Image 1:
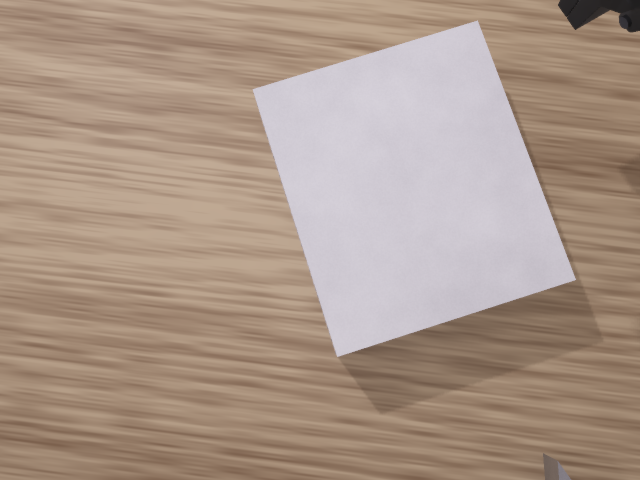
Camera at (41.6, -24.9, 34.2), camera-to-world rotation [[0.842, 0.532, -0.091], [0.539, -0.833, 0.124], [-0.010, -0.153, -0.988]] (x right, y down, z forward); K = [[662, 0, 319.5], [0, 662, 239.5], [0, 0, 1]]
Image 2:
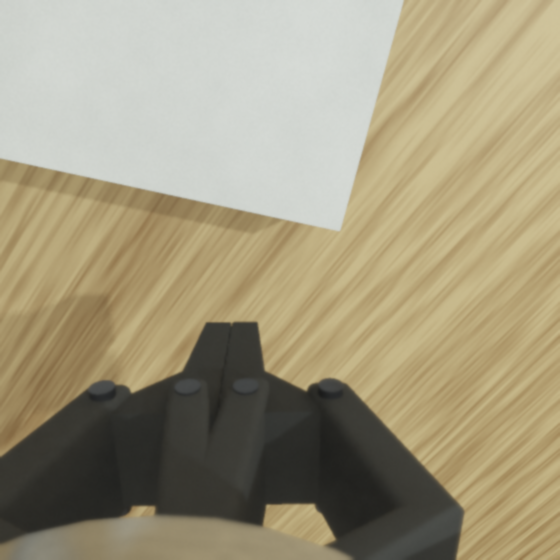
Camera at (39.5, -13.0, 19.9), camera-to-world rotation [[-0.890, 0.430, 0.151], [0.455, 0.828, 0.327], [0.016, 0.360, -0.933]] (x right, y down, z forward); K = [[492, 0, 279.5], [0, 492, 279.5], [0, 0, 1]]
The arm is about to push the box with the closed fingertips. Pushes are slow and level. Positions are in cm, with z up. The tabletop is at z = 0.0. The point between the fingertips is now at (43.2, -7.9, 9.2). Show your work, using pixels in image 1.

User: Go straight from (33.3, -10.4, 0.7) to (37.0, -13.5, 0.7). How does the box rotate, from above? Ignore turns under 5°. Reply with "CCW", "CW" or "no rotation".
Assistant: Center of mass: (404, 193)
Path: (340, 29) to (369, 111)
Looking along the push, its line passes 0.1 cm right of the center of mass.
That leaves almost no lever to turn it.
Answer: no rotation
